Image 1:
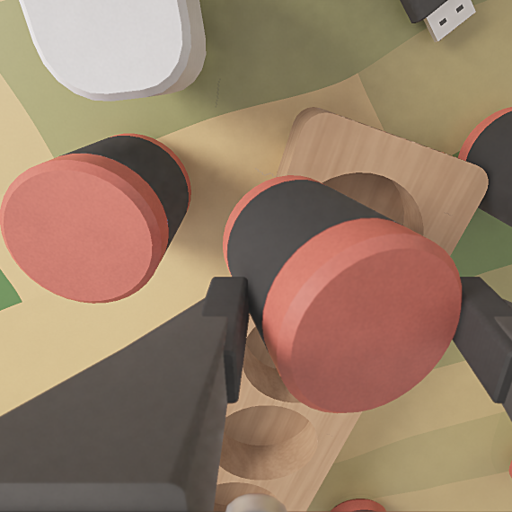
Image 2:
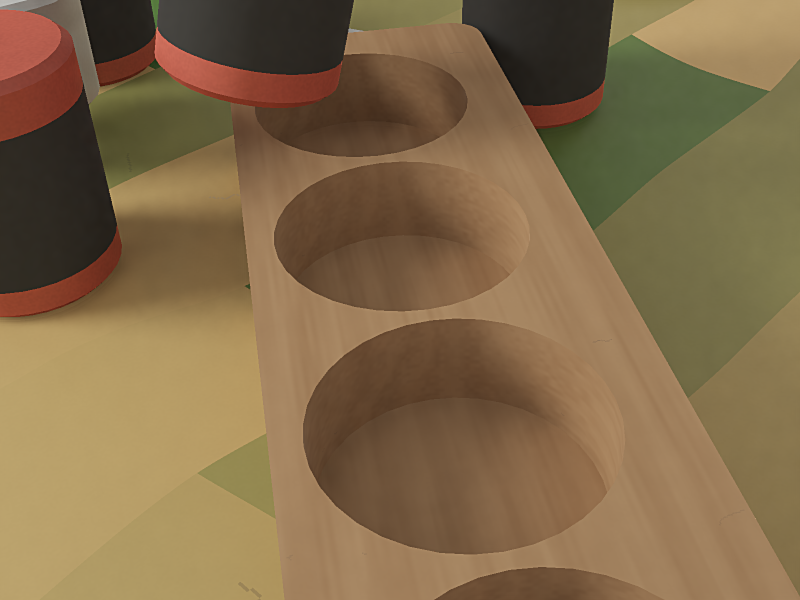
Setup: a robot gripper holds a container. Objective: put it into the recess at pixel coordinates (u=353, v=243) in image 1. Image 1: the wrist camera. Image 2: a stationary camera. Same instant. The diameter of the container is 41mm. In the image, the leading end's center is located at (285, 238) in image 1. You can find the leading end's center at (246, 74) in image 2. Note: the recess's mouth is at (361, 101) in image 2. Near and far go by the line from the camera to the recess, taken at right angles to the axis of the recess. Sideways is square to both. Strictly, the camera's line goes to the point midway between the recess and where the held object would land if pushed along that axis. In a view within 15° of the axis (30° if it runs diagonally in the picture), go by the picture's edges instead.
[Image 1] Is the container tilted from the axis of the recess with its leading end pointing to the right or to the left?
left

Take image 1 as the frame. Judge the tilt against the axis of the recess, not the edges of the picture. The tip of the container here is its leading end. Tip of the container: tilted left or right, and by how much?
Left by 15°

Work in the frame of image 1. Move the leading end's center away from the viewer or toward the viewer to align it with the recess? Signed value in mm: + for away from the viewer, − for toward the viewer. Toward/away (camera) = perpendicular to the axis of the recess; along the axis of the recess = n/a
15.8

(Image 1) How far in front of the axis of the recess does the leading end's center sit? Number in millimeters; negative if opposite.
15.8
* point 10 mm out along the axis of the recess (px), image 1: (360, 255)
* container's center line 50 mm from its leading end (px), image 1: (367, 323)
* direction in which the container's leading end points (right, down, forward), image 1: [-0.32, -0.39, 0.86]
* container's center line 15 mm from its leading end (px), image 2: (256, 9)
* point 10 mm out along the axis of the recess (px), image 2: (359, 62)
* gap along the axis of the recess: 10.5 mm
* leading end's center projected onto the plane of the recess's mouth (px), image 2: (252, 115)
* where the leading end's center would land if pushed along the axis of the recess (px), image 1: (283, 226)

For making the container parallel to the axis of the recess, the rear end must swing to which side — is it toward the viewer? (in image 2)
yes

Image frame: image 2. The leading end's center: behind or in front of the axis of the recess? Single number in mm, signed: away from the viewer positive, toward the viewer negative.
-3.2

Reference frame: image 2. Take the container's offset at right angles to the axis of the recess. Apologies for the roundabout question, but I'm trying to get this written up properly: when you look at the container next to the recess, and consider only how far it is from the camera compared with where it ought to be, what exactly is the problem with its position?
It's too close to the camera

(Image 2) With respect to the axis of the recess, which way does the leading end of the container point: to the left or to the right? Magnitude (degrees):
left, 14°
